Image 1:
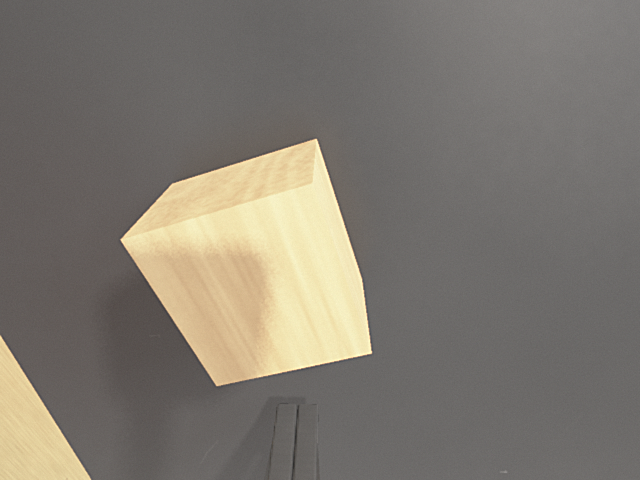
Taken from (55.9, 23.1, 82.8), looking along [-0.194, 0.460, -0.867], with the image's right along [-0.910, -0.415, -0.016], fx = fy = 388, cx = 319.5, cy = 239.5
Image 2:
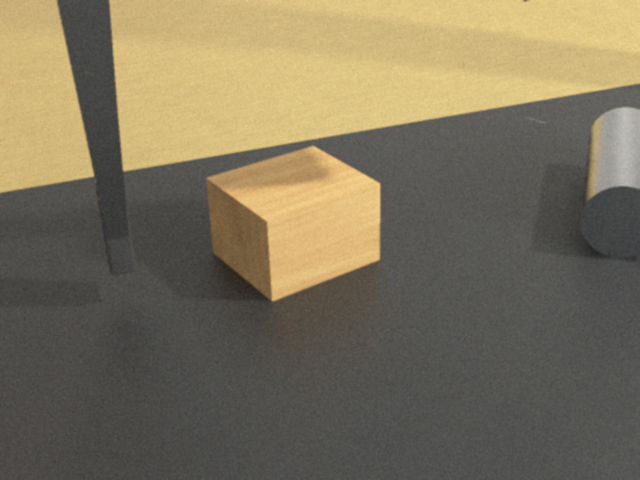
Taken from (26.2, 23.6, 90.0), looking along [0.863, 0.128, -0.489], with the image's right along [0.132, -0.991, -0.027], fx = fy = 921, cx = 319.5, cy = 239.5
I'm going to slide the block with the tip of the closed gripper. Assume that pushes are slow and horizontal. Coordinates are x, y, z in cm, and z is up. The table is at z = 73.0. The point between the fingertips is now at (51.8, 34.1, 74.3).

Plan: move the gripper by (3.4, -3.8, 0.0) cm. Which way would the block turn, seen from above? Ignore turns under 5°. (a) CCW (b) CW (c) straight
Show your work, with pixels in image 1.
The push goes from (298, 411) to (238, 299).
In image 1, it goes mostly up.
The center of mass is at (266, 263). Projected to the push's height, it's at (267, 257).
The push's line passes left of the center of mass.
Pushing up, left of the center of mass, turns it clockwise.
Answer: b

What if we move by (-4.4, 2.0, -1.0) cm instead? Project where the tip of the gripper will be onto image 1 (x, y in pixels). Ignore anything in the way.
(378, 447)

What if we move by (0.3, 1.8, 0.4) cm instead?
(269, 447)

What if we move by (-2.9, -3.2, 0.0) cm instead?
(419, 379)

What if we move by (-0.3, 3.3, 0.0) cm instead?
(272, 463)

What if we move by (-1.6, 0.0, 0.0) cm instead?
(339, 423)
